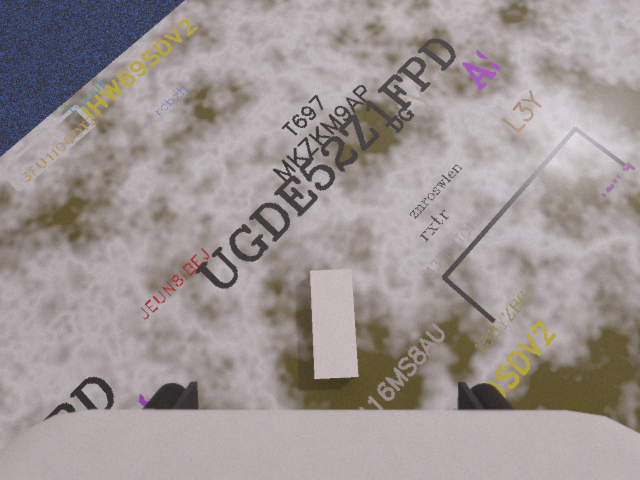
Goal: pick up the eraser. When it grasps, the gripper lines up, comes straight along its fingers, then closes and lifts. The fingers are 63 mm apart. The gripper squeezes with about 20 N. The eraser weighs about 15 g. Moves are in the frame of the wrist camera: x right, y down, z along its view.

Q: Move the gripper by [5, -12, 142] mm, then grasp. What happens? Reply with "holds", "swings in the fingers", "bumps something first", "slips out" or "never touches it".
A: holds

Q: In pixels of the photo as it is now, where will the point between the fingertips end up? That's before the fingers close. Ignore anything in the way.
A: [332, 290]

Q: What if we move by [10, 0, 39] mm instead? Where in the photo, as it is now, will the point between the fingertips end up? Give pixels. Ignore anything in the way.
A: [354, 364]

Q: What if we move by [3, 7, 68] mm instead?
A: [330, 361]

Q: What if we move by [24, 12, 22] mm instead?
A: [406, 422]

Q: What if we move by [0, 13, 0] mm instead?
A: [327, 464]

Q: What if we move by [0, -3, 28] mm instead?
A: [325, 364]

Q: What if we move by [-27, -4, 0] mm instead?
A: [216, 392]

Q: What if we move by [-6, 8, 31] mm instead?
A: [305, 394]

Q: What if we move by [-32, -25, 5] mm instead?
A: [203, 305]
